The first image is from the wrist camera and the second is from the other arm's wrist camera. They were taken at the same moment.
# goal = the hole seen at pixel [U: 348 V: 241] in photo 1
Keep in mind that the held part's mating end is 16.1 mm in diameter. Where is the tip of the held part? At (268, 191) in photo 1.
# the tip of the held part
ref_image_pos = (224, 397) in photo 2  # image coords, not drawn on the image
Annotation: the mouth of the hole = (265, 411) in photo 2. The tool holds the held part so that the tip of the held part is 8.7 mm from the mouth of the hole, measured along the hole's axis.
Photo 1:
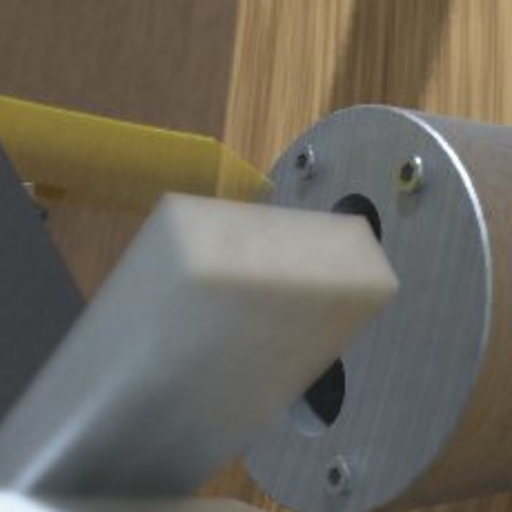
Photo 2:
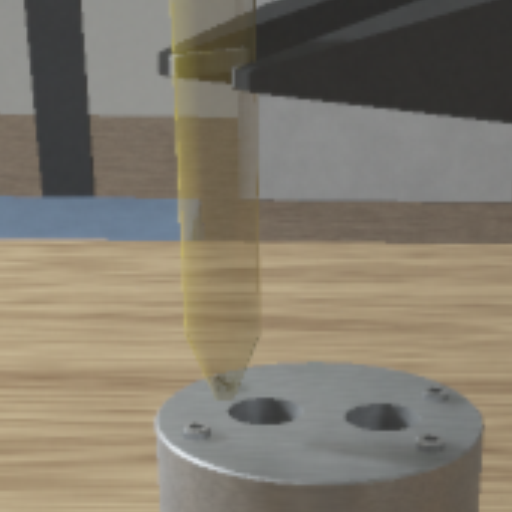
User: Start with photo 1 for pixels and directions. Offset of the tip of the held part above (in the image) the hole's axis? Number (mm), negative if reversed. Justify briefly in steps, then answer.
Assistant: Tip at (268, 191), hole at (348, 241)
Gap along the axis ≈ 8.7 mm
Pushed straight in, it lands at (305, 196)
Its miss has a component of 40.7 px toward the top of the picture
Scale that way ≈ 5.47 px/mm
Offset = 40.7 / 5.47 = 7.4 mm
So: +7.4
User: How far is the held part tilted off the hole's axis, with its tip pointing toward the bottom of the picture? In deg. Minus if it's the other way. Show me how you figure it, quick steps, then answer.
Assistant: Tip at (268, 191)
50 mm back along its center line: (13, 148)
If it were straight, that would be at (13, 148)
The difference has a component of 0.0 px toward the bottom of the picture
At about 6.02 px/mm, that's 0.0 / 6.02 = 0.0 mm
Its back end leans asin(0.0 / 50) = 0° that way
So: 0
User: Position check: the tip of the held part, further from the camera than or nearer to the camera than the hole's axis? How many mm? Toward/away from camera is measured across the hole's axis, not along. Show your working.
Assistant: Photo 1: tip at (268, 191), hole at (348, 241)
Photo 2: tip at (224, 397), hole at (265, 411)
Let g be the gap along the axis, d the offset away from photo 1's camera, and s the offset downward in photo 1
s ≈ -7.4 mm
In photo 1 it looks 16.1 mm out along the axis: 0.78 g + 0.63 d + 0.02 s = 16.1
In photo 2 it looks 2.9 mm out along the axis: 0.93 g - 0.36 d - 0.03 s = 2.9
Solving: g = 8.7 mm, d = 15.0 mm
So: 15.0 mm further
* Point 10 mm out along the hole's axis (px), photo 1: (303, 238)
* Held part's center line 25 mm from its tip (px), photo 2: (221, 284)
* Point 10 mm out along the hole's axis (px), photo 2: (264, 369)
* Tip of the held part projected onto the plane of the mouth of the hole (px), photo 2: (225, 435)
